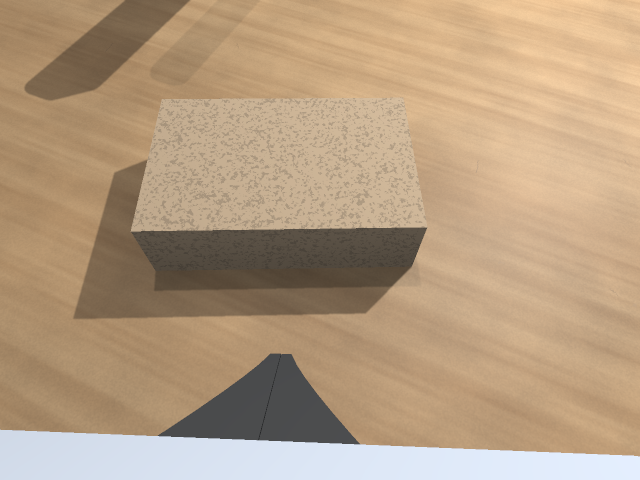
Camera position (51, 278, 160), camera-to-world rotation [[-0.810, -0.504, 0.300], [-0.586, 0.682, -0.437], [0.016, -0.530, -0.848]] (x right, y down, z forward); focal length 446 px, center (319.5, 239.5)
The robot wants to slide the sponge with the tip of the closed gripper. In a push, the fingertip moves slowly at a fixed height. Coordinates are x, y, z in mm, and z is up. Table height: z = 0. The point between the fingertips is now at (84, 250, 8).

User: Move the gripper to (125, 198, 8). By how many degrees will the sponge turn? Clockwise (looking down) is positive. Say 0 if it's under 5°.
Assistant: 0

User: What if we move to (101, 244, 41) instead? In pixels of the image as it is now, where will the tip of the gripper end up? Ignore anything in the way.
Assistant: (240, 289)

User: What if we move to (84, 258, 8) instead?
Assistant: (265, 391)

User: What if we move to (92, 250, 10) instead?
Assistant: (262, 355)

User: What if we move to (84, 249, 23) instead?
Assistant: (280, 355)
